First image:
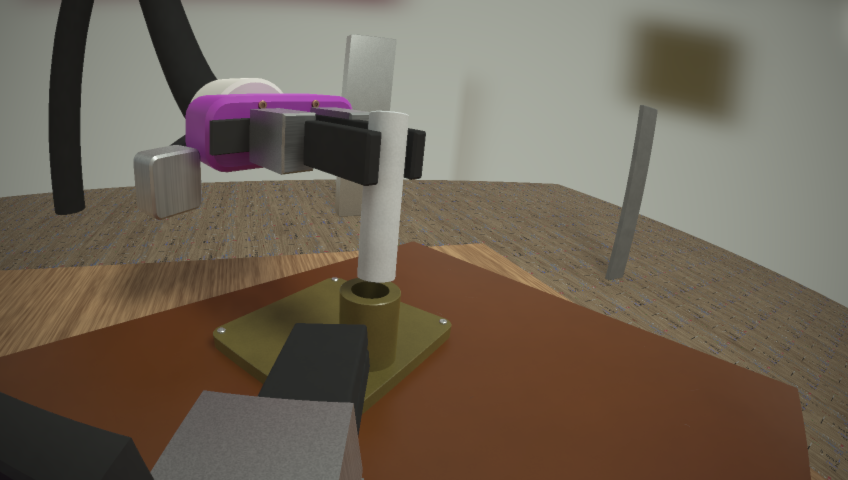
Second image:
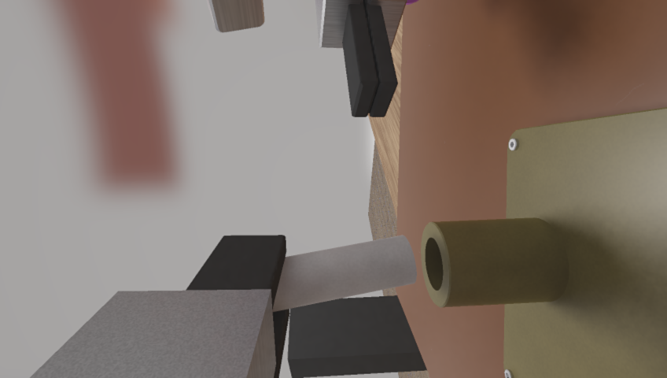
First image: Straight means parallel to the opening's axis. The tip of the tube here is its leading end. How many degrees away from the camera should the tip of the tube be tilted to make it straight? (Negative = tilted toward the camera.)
8°

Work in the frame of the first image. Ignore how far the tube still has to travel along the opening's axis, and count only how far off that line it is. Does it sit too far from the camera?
No.

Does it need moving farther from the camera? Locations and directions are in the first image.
Yes.

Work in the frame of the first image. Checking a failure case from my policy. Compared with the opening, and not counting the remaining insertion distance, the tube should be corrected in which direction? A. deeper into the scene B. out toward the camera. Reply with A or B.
A

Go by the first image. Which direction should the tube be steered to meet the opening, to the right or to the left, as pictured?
It should be steered to the left.

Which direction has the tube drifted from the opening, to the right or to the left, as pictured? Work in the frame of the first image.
It has drifted to the right.

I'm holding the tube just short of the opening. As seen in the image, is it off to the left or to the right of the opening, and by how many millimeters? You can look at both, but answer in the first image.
To the right, 2.3 mm
